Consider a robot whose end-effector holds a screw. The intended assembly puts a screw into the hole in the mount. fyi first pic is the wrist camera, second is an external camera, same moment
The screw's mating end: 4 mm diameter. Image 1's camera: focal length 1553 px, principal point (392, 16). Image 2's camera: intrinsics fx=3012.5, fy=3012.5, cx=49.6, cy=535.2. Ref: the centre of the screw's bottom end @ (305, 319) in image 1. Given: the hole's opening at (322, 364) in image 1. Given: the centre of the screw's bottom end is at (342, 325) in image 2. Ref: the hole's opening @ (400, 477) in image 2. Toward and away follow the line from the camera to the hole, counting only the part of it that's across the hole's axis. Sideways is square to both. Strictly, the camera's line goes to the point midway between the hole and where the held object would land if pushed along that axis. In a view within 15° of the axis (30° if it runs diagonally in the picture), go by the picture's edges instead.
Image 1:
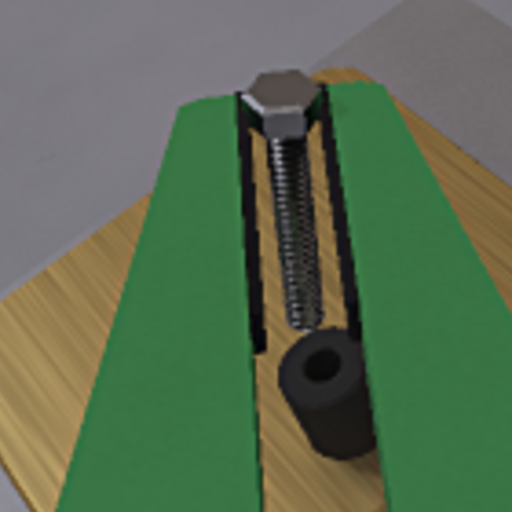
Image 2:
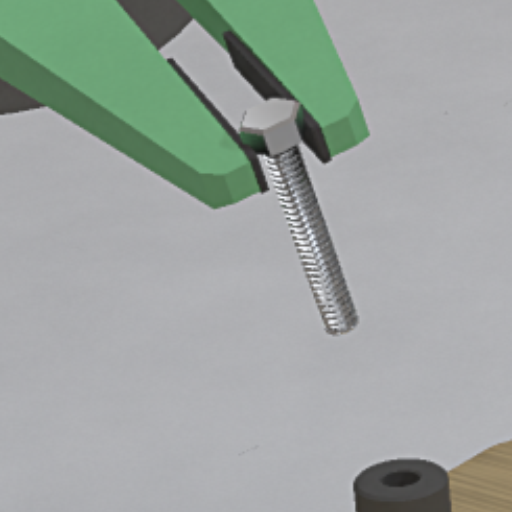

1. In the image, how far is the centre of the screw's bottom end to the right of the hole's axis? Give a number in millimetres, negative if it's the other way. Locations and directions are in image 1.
0.6
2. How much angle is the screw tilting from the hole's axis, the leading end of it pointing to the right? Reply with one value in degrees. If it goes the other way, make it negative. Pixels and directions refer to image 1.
-15
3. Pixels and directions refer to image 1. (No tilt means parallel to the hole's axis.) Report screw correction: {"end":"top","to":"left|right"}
{"end":"top","to":"left"}
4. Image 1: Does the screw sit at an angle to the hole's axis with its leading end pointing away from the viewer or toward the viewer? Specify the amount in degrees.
3 degrees toward
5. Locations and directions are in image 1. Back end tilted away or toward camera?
away
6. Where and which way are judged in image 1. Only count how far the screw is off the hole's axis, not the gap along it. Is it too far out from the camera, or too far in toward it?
Too far in toward the camera, 7.6 mm.
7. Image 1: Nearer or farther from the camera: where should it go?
farther
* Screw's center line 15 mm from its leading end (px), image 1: (292, 201)
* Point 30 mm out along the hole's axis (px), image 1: (229, 185)
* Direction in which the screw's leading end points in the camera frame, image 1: [0.05, 0.84, 0.55]
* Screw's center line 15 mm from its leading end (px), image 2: (303, 214)
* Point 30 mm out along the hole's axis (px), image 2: (375, 224)
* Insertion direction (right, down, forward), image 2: [0.14, 0.89, 0.43]
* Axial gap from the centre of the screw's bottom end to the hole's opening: 16.4 mm
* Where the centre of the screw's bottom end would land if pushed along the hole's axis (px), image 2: (356, 459)
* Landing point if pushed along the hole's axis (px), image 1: (352, 412)
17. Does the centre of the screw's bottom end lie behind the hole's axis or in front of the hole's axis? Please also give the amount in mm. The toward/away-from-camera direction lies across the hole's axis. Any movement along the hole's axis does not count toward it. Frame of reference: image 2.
6.0 mm behind
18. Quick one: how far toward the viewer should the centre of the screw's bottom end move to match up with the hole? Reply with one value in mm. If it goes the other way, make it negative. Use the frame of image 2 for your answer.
6.0
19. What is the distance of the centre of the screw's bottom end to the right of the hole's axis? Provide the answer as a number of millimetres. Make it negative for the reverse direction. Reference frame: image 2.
-4.6
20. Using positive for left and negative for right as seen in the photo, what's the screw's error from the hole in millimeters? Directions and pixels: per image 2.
+4.6 mm
